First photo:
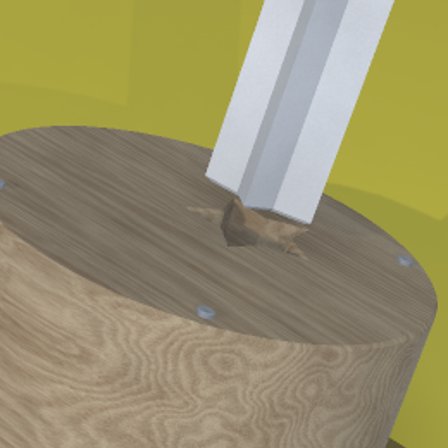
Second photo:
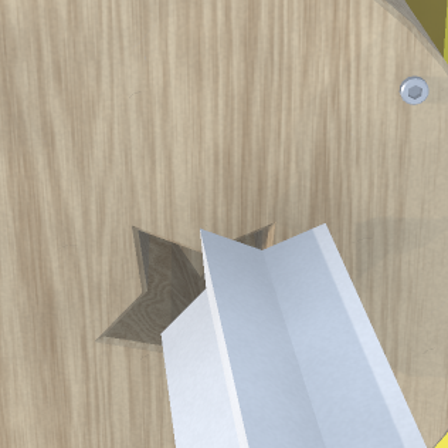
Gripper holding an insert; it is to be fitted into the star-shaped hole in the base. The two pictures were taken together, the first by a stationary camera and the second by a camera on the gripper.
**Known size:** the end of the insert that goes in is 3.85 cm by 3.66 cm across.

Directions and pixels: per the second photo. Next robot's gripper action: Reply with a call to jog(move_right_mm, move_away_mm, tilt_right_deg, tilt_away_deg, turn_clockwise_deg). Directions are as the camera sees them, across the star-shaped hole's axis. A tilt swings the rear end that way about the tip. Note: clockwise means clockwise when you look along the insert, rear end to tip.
jog(-10.9, 5.3, -5, 0, -1)
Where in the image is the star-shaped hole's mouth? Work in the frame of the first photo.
(252, 227)
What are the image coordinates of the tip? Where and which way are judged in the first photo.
(262, 199)
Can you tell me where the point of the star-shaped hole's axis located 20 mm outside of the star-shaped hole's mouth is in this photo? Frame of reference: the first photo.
(270, 170)
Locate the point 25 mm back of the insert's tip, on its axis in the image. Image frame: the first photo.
(288, 128)
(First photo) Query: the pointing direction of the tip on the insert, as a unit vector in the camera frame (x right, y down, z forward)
[-0.36, 0.85, 0.39]
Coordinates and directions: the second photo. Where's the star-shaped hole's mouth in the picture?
(204, 308)
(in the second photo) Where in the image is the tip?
(259, 297)
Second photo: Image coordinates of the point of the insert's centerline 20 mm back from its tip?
(277, 360)
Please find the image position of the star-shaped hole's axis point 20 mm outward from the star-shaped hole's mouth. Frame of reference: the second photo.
(207, 370)
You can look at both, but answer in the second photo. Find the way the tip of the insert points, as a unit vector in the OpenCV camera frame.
[-0.09, -0.35, 0.93]
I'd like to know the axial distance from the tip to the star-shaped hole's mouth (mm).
5.8 mm
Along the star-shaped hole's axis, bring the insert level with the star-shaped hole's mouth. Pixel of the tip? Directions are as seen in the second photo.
(257, 281)
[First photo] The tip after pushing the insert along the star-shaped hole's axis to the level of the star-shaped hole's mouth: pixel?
(257, 216)
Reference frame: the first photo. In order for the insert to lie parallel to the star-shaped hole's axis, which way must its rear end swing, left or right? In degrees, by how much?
left, 2 degrees
